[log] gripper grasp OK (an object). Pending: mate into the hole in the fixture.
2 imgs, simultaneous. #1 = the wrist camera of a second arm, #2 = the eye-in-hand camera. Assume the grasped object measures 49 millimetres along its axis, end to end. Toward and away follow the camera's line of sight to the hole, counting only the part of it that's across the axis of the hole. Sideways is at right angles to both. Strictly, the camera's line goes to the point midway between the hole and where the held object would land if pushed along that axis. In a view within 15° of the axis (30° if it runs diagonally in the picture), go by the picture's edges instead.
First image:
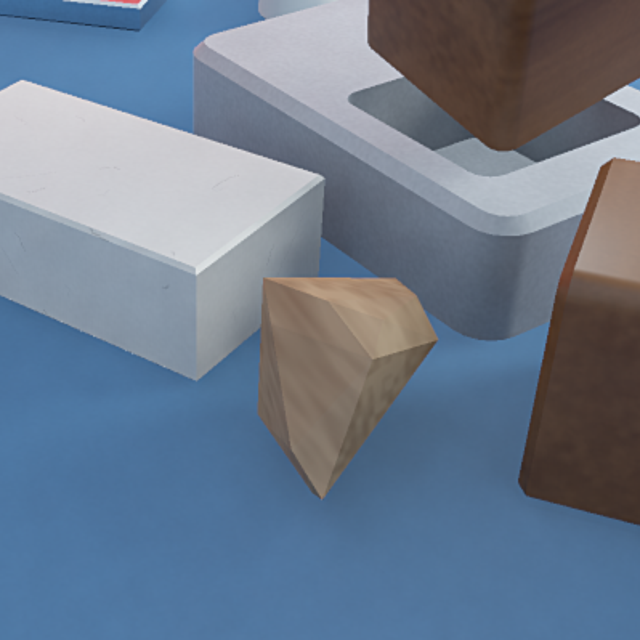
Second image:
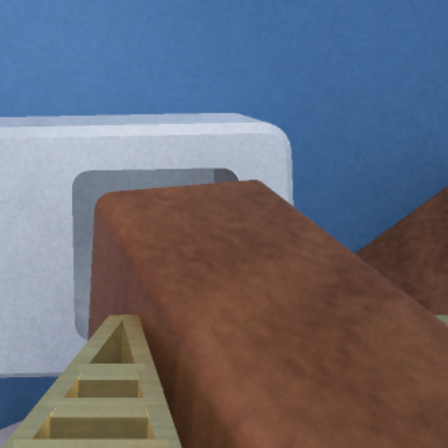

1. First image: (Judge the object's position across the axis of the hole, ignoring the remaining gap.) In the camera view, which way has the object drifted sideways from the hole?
To the right
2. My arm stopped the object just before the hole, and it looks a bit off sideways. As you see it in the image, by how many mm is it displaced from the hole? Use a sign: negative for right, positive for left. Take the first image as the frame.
-1.7 mm
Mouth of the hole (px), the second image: [157, 254]
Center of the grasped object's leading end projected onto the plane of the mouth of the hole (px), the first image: [503, 109]
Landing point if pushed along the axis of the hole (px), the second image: [163, 246]
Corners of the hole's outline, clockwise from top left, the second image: [71, 170], [239, 167], [244, 338], [75, 341]
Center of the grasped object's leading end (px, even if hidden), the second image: [174, 264]
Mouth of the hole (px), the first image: [491, 108]
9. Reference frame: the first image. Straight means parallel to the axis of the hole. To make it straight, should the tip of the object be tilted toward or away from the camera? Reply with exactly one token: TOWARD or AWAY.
TOWARD
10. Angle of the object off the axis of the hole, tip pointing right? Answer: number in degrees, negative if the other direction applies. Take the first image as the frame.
1
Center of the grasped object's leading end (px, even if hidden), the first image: [512, 54]
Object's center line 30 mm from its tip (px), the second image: [290, 424]
